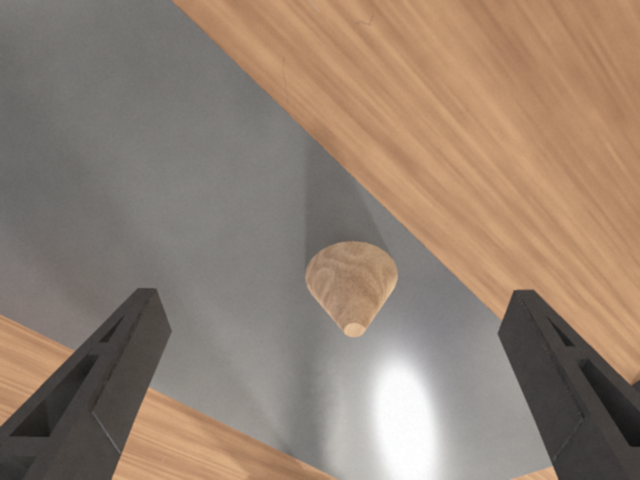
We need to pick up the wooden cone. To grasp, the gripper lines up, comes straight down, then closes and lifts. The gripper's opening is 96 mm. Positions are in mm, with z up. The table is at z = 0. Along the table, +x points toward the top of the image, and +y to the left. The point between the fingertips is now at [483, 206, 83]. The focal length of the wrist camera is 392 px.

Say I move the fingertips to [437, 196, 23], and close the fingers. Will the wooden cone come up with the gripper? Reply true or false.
false

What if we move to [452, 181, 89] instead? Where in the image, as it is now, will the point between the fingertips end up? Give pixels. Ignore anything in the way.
[410, 399]

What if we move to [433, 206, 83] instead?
[329, 408]

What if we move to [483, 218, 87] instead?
[289, 321]

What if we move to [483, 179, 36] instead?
[404, 220]

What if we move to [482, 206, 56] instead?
[332, 257]

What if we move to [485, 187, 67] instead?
[395, 272]
